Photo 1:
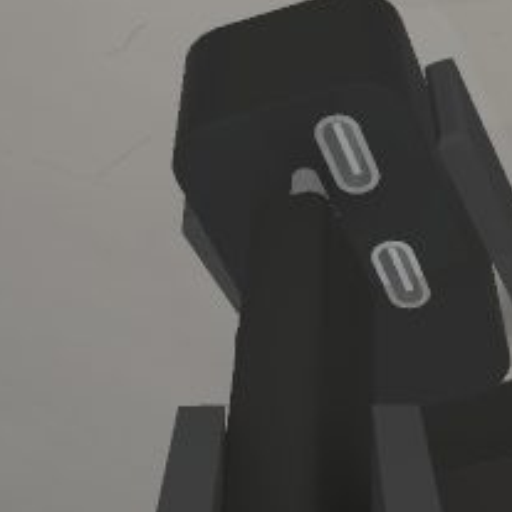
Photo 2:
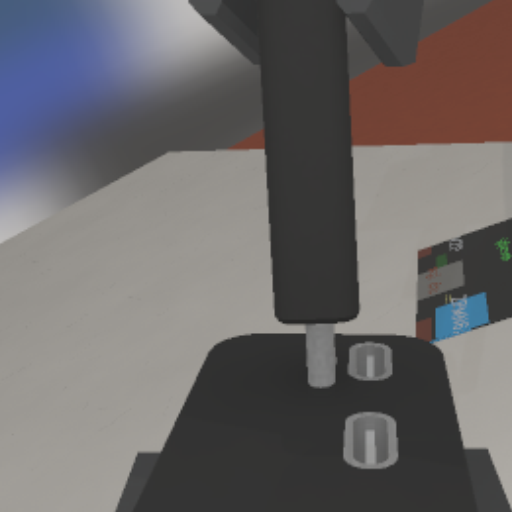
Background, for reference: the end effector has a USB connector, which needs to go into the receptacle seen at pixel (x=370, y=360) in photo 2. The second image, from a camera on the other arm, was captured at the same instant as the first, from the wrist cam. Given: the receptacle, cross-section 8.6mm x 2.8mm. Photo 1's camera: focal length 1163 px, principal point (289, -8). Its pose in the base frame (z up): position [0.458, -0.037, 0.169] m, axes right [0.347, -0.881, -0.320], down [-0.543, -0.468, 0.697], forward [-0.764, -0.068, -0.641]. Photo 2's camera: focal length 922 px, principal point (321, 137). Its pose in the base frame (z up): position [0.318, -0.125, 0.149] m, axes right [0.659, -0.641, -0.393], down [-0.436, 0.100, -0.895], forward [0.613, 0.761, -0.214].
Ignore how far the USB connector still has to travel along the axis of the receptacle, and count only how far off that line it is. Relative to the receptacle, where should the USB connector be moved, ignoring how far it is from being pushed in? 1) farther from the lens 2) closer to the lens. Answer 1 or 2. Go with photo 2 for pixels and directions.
1

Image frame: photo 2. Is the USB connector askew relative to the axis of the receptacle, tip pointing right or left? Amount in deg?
Right, 3 deg

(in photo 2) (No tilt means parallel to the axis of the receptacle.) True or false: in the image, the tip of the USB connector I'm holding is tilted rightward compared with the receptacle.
True
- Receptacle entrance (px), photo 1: (347, 154)
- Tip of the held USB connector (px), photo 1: (316, 197)
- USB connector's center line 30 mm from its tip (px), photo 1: (303, 472)
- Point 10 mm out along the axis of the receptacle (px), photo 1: (351, 230)
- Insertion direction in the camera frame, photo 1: [0.00, -0.54, 0.84]
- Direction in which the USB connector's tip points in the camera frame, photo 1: [0.05, -0.54, 0.84]
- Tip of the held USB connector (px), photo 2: (322, 372)
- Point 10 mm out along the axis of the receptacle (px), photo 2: (370, 262)
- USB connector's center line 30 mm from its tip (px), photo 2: (306, 56)
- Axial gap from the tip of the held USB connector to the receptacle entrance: 0.3 mm
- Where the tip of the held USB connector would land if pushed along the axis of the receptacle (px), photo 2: (322, 375)
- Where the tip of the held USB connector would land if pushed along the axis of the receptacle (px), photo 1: (316, 196)
